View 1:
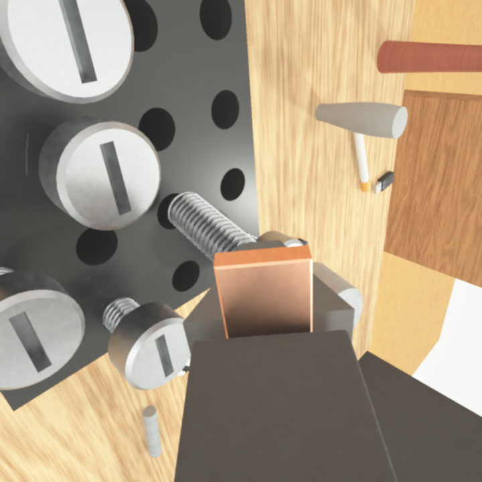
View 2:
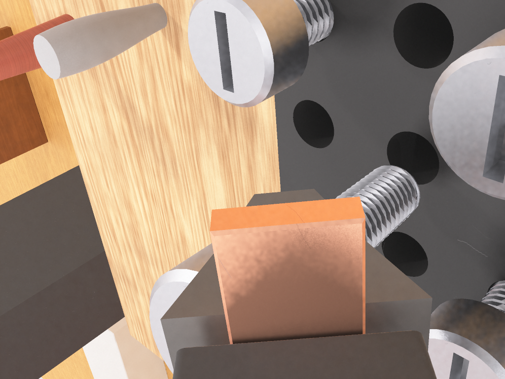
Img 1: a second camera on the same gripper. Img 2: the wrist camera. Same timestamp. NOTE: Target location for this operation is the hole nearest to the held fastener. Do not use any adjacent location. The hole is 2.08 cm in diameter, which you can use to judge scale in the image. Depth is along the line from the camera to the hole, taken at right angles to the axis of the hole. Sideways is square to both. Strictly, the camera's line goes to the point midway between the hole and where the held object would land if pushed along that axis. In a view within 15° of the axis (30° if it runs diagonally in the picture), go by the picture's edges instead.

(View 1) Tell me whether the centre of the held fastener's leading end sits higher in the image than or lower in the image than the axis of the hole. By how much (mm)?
4.1 mm higher
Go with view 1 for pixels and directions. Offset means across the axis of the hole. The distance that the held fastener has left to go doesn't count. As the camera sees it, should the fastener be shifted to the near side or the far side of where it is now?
the far side
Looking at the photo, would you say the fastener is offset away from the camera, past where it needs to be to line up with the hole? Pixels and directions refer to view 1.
No
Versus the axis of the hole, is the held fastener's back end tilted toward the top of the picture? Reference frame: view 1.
no
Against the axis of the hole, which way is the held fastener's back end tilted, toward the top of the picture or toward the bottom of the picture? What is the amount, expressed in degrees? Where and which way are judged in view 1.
11° down
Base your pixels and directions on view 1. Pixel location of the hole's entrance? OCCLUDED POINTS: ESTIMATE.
(173, 211)
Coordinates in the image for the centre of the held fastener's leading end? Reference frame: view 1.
(183, 207)
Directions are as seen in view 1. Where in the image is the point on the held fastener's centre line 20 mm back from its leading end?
(205, 226)
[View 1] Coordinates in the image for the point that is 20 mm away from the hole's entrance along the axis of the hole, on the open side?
(195, 222)
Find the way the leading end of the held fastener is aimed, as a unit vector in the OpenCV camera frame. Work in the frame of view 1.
[-0.61, -0.50, 0.61]
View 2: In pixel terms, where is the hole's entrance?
(412, 158)
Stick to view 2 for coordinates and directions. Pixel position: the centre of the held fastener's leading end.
(394, 190)
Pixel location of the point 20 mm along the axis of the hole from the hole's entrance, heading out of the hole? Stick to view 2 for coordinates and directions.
(380, 184)
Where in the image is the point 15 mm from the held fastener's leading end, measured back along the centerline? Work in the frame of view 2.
(374, 207)
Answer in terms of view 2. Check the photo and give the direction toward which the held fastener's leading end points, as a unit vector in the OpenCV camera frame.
[0.60, -0.36, 0.71]
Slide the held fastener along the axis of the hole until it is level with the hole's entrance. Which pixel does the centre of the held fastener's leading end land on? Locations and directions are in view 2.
(413, 174)
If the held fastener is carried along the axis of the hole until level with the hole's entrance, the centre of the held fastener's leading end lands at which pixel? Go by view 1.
(170, 201)
